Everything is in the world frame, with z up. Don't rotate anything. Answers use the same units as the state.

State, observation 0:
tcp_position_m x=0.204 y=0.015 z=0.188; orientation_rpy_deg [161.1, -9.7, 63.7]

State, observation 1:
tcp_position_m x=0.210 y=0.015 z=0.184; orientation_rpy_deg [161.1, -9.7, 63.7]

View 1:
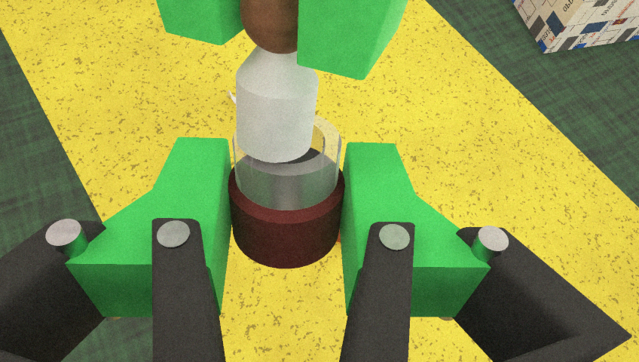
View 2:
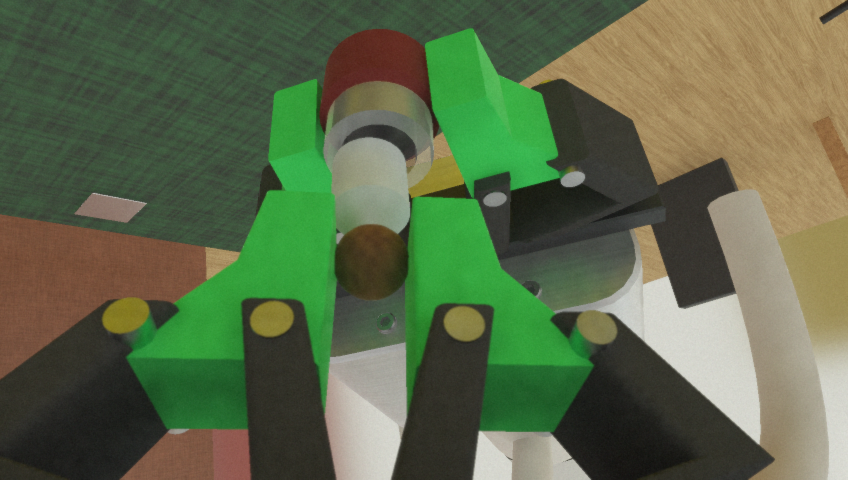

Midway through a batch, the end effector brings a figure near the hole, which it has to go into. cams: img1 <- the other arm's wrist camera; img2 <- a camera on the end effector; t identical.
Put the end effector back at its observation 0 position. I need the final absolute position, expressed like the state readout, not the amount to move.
x=0.204 y=0.015 z=0.188
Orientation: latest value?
[161.1, -9.7, 63.7]
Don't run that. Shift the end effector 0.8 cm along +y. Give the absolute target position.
x=0.210 y=0.023 z=0.184
